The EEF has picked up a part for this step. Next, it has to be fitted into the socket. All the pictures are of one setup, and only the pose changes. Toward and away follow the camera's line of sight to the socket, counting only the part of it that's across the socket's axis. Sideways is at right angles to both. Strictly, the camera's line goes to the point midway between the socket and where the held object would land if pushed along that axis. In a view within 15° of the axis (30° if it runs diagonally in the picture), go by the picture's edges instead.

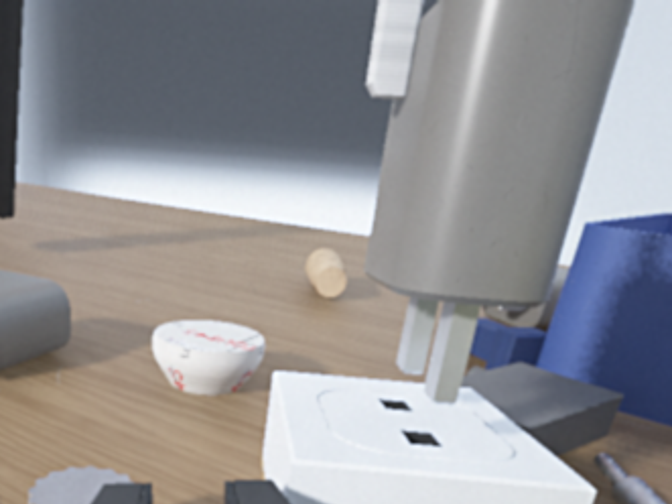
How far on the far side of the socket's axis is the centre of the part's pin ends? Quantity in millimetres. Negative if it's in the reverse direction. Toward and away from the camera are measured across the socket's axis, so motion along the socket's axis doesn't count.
-6.2
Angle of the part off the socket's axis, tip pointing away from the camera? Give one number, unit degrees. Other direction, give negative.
0
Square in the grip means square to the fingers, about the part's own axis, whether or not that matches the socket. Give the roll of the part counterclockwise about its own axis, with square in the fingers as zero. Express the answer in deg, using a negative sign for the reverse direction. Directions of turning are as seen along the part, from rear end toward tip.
0
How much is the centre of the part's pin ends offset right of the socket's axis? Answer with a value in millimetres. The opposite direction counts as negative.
1.4
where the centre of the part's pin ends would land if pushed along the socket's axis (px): (412,430)

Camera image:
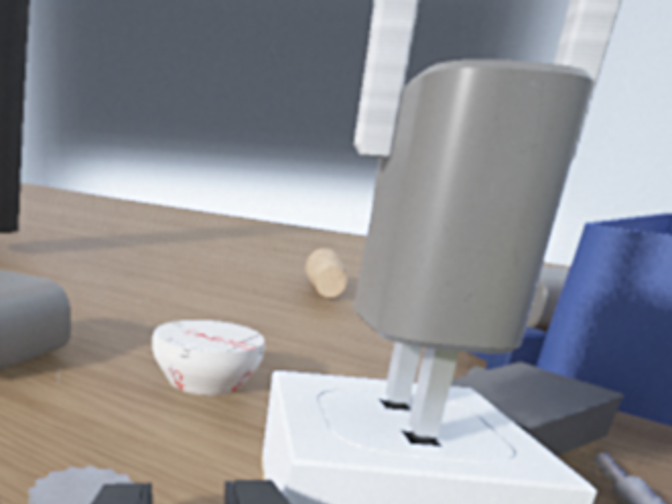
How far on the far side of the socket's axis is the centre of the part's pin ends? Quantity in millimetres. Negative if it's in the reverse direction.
0.0
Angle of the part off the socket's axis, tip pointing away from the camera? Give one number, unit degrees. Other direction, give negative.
0
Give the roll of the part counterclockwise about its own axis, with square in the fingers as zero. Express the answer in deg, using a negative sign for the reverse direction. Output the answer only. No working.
0
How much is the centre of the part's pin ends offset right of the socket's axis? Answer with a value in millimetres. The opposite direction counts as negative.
0.0
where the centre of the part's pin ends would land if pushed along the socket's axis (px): (407,420)
